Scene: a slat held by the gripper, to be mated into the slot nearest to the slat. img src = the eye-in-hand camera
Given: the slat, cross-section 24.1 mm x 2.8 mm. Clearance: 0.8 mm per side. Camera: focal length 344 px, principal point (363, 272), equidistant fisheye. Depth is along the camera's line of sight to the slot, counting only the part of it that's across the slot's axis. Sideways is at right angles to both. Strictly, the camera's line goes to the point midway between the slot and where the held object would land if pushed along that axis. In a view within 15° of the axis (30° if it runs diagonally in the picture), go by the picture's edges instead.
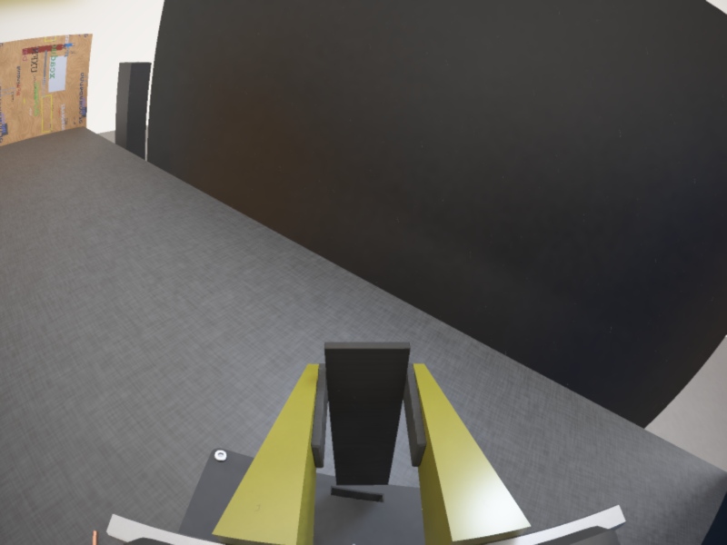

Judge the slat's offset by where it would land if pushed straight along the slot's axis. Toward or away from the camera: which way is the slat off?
Away from the camera
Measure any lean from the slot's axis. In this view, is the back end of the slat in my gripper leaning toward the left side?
Yes
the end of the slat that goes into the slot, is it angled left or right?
right
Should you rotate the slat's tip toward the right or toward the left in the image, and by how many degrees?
Toward the left, 10°
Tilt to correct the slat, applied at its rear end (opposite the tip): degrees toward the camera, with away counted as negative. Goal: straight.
-12°
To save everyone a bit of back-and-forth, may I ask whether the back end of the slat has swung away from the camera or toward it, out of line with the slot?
Toward
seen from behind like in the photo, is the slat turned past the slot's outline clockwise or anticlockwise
anticlockwise
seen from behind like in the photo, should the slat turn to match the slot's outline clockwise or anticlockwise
clockwise
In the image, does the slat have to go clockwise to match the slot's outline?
Yes.
